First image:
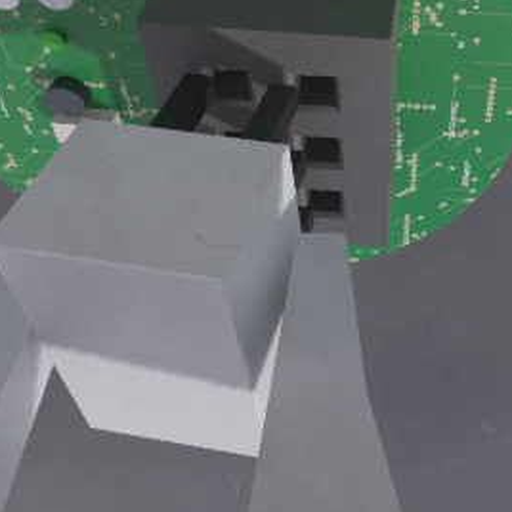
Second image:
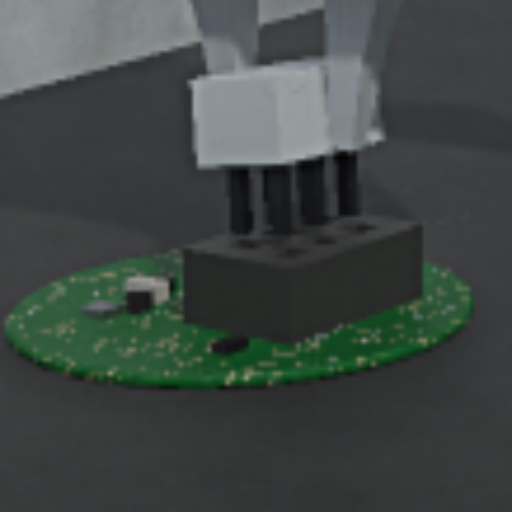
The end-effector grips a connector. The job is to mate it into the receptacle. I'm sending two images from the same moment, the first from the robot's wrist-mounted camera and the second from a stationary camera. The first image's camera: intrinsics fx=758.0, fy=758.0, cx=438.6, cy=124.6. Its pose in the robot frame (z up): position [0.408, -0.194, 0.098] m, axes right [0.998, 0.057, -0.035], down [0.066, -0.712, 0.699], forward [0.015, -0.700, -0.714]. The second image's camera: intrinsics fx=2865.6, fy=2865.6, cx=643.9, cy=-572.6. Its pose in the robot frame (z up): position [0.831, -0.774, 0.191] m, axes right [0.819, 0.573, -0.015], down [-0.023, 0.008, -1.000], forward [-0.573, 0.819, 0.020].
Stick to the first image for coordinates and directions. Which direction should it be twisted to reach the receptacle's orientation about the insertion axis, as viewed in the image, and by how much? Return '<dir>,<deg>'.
clockwise,3

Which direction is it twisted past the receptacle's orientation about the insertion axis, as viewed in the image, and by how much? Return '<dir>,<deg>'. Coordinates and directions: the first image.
counterclockwise,3

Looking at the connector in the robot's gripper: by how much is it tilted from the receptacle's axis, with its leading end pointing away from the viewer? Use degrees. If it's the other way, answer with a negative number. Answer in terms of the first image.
1

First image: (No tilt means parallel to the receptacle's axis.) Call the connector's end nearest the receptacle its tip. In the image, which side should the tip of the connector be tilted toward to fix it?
Left

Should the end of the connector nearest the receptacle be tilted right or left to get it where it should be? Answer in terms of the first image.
left

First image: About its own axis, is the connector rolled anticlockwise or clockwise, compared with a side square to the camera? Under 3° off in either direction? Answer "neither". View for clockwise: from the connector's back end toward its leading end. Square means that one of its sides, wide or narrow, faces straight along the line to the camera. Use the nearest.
Anticlockwise

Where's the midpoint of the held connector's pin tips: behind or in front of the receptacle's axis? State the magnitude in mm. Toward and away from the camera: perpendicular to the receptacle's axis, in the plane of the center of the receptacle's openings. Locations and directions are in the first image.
In front, 0.3 mm

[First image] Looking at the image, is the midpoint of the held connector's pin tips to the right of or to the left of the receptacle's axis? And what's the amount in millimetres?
Left, 3.3 mm

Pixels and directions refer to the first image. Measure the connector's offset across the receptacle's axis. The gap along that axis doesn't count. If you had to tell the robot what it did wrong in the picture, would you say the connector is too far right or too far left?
I'd say it's too far left.
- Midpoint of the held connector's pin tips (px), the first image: (254, 153)
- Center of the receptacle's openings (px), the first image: (279, 150)
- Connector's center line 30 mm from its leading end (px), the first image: (167, 324)
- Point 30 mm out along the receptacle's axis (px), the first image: (233, 328)
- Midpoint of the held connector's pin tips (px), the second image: (296, 224)
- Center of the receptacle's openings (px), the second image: (303, 235)
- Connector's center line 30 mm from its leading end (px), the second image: (286, 92)
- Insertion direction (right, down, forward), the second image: [0.01, 1.00, -0.02]
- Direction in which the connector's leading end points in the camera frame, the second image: [0.09, 0.99, -0.14]
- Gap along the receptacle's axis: 1.9 mm
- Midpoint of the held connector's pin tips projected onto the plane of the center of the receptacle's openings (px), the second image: (297, 232)
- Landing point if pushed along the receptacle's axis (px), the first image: (257, 143)

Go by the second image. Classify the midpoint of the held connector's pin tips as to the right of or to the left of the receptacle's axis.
Left

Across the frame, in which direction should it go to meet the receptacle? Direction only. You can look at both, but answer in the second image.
right
